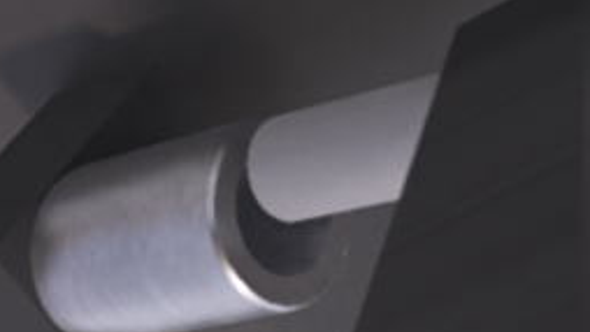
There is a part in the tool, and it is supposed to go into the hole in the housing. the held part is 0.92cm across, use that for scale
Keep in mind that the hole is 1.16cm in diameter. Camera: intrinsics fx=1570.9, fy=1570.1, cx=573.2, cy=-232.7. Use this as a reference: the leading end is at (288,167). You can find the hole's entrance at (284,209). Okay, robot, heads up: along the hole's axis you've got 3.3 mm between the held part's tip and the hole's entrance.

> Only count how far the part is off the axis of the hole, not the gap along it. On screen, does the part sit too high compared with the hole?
Yes

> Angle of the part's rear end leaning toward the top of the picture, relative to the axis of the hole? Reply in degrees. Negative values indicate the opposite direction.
-0.8

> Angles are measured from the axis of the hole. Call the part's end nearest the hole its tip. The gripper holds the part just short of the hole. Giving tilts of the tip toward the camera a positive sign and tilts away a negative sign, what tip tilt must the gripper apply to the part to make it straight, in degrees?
+2.3°

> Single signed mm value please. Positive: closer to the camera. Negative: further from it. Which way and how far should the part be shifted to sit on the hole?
-2

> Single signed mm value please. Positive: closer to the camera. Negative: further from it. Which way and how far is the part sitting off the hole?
2

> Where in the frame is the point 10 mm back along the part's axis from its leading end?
(368,148)

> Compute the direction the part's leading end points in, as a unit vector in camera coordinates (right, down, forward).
[-0.78, 0.30, 0.55]

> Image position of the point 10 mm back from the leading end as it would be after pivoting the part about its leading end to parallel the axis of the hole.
(371,146)

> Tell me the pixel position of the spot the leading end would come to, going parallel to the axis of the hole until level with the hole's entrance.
(262,174)
